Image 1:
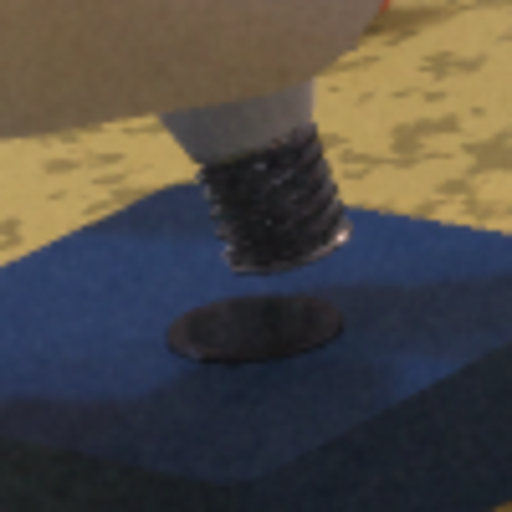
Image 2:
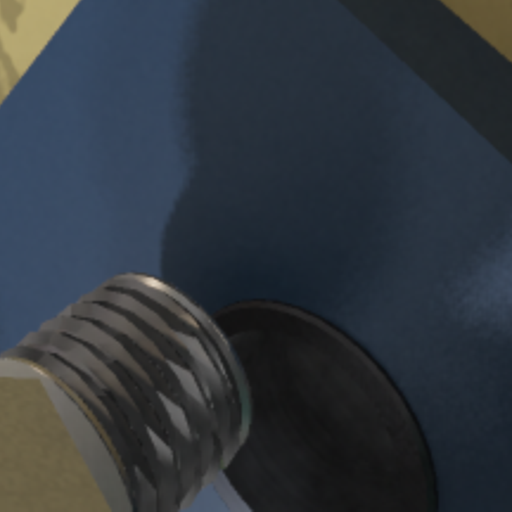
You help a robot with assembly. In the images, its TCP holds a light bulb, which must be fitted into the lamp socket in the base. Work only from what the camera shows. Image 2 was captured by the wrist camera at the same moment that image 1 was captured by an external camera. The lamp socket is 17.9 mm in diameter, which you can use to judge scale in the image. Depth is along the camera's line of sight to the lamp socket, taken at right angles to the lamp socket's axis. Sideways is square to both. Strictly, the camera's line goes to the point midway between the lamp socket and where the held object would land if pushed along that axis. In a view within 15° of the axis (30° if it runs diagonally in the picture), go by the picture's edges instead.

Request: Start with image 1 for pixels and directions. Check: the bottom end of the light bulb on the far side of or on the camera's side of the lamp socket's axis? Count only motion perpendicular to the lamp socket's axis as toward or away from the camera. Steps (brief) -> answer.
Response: Image 1: leading end at (291, 251), lamp socket at (253, 324)
Image 2: leading end at (171, 359), lamp socket at (292, 439)
Let g be the gap along the axis, d the offset away from image 1's camera, and s the offset to the right in image 1
s ≈ 5.9 mm
In image 1 it looks 8.6 mm out along the axis: 0.94 g + 0.35 d = 8.6
In image 2 it looks -9.9 mm across the axis (down is positive): -0.76 d - 0.65 s = -9.9
Solving: g = 6.2 mm, d = 8.0 mm
Answer: far side
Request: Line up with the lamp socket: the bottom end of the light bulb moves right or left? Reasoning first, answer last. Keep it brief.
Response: Leading end at (291, 251), lamp socket at (253, 324)
Gap along the axis ≈ 6.2 mm
Pushed straight in, it lands at (297, 297)
Its miss has a component of 46.7 px right
Scale that way ≈ 7.97 px/mm
Offset = 46.7 / 7.97 = 5.9 mm
Answer: left
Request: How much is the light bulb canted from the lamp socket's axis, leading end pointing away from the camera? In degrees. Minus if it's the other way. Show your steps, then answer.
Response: If it were straight, the light bulb would be seen about 70° from end-on
It's seen about 73° from end-on
Its back end leans 73 - 70 = 3° away from the camera, so its leading end points towards the camera
Answer: -3
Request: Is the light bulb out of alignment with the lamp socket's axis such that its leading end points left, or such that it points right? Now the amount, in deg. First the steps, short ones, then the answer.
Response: Leading end at (291, 251)
20 mm back along its center line: (241, 108)
If it were straight, that would be at (272, 103)
The difference has a component of 31.9 px left
At about 8.0 px/mm, that's 31.9 / 8.0 = 4.0 mm
Its back end leans asin(4.0 / 20) = 12° that way, so its leading end points right
Answer: 12 degrees right
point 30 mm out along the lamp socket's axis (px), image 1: (224, 100)
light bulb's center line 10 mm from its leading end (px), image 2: (101, 419)
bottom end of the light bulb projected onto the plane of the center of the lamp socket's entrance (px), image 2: (208, 338)
